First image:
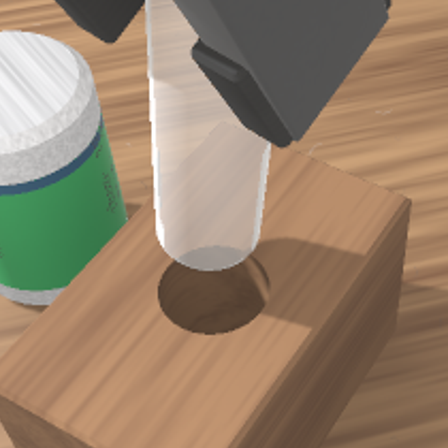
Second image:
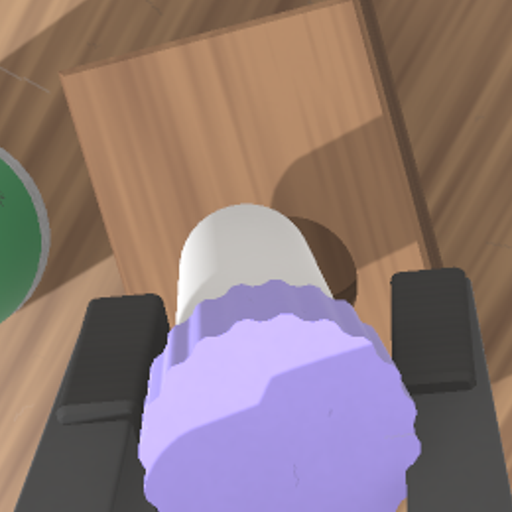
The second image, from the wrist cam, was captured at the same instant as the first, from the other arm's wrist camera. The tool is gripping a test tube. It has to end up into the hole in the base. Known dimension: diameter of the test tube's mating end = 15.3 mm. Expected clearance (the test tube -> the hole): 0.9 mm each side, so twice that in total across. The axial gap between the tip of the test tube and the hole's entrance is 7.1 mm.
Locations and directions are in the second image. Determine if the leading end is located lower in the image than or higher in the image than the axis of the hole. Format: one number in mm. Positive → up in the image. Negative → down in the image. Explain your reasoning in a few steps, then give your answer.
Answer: Leading end at (245, 266), hole at (289, 284)
Gap along the axis ≈ 7.1 mm
Pushed straight in, it lands at (253, 256)
Its miss has a component of 28.2 px up in the image
Scale that way ≈ 7.93 px/mm
Offset = 28.2 / 7.93 = 3.6 mm
Answer: +3.6
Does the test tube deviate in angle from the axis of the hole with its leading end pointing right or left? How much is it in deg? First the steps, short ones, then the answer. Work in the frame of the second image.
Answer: Leading end at (245, 266)
50 mm back along its center line: (268, 379)
If it were straight, that would be at (160, 382)
The difference has a component of 106.0 px right
At about 12.28 px/mm, that's 106.0 / 12.28 = 8.6 mm
Its tail end leans asin(8.6 / 50) = 10° that way, so its leading end points left
Answer: 10° left
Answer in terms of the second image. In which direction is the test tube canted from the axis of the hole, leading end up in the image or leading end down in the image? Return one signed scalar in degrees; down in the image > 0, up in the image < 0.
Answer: 0
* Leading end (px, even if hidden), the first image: (208, 230)
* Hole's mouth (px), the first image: (213, 288)
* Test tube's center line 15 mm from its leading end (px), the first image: (210, 168)
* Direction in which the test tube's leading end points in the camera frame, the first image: [-0.13, 0.47, 0.87]
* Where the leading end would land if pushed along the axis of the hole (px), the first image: (212, 260)
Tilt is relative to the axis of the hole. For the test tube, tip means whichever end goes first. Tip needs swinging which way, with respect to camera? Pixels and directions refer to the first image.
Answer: Toward the camera.
